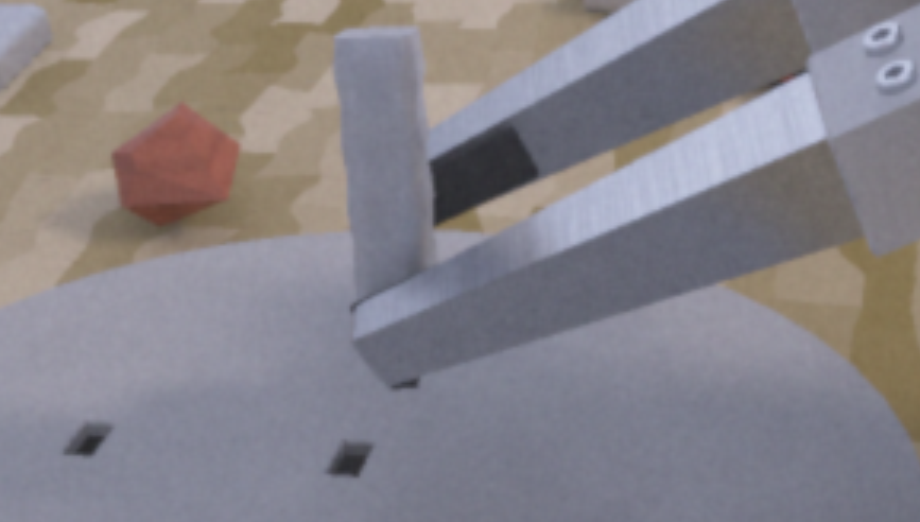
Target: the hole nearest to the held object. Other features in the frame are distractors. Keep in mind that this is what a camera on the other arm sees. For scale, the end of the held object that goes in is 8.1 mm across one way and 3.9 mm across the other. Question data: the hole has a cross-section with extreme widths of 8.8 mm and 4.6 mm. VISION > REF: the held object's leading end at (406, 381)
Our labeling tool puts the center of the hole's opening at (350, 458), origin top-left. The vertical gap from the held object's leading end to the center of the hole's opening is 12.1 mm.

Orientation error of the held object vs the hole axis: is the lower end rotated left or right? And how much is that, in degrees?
left, 1°
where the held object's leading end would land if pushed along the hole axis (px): (413, 456)
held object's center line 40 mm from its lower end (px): (380, 69)
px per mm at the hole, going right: 7.0
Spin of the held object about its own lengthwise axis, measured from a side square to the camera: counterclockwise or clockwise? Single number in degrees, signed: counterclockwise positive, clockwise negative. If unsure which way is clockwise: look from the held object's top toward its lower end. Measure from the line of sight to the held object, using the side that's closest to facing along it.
-6
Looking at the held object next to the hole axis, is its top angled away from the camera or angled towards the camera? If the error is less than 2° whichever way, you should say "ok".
away
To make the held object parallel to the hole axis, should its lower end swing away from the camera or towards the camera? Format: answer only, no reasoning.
away
